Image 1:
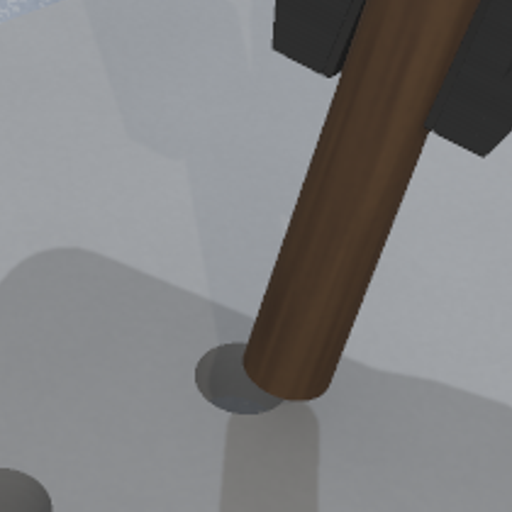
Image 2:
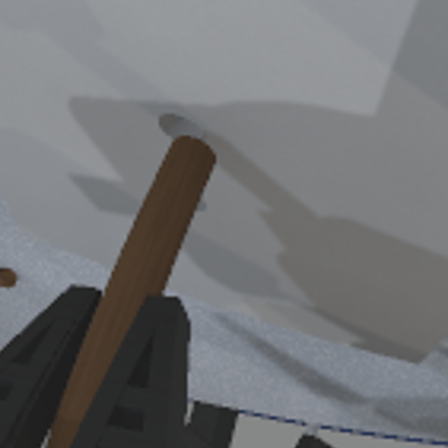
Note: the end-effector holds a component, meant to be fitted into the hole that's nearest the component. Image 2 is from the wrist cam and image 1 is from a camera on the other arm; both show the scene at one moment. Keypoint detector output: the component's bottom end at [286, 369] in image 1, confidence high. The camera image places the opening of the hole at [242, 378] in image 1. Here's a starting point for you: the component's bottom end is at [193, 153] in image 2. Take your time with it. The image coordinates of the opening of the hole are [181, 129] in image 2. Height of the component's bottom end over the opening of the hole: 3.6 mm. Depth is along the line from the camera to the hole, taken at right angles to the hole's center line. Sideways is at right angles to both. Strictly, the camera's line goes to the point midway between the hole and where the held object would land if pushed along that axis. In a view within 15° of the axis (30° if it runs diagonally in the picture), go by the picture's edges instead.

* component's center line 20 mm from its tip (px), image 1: [361, 167]
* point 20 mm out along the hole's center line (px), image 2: [131, 245]
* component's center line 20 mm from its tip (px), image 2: [145, 263]
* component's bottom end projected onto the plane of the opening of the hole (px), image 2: [202, 133]
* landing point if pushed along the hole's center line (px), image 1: [281, 399]
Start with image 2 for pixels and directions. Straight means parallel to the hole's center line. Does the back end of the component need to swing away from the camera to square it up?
Yes
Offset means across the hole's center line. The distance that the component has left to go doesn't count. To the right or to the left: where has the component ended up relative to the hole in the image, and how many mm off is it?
To the right, 3.2 mm
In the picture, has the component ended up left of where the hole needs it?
No
